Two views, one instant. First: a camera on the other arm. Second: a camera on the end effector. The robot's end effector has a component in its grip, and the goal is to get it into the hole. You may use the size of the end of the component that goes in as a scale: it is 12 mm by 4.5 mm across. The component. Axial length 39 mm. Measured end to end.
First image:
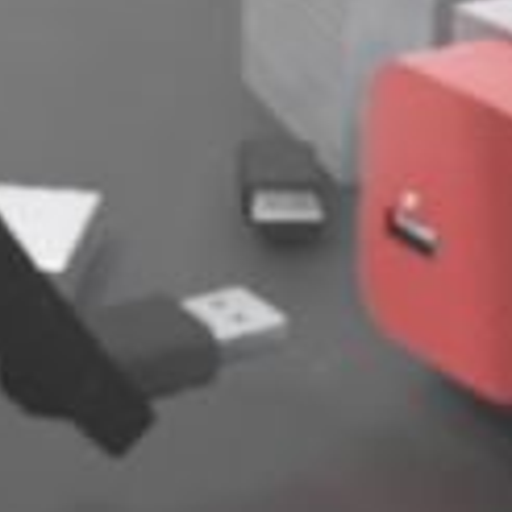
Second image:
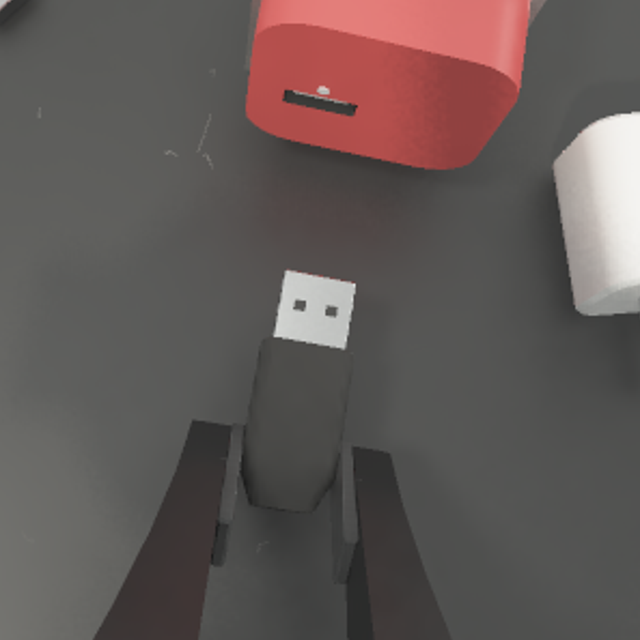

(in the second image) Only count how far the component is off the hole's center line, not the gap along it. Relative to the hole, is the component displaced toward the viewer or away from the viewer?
Away from the viewer
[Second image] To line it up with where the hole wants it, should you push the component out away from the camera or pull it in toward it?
Pull in
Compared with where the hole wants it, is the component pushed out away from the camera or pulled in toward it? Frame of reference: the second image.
Pushed out
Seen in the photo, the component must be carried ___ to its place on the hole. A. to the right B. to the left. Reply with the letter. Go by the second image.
B
